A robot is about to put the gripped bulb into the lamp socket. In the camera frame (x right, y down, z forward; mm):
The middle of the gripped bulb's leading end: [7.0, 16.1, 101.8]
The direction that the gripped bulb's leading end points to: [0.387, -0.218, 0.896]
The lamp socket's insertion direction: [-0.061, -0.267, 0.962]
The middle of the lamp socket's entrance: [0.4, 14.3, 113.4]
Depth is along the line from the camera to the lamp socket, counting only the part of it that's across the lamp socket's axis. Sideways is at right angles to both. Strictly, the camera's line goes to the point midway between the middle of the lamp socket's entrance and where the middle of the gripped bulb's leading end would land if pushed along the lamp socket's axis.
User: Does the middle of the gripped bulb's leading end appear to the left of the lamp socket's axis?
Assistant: No
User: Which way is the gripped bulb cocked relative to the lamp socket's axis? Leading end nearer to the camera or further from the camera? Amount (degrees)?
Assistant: 8.0° further
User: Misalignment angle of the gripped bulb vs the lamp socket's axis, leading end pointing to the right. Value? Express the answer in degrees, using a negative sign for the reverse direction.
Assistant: 25.1
